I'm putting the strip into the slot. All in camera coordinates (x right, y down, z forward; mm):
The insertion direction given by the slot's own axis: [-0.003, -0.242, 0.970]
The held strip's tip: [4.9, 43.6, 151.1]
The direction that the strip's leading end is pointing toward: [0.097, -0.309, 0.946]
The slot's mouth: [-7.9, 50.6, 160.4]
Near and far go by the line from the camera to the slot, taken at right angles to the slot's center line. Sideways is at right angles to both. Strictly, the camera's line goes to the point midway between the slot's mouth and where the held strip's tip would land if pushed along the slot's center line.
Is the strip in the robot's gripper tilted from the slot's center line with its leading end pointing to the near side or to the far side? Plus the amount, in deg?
4° to the near side
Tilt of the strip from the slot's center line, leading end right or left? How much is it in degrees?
6° right
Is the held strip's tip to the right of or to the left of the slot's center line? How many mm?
12.6 mm right
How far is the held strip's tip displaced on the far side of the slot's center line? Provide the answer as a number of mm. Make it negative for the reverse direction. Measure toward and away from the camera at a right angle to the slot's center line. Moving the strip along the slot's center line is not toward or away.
-9.2
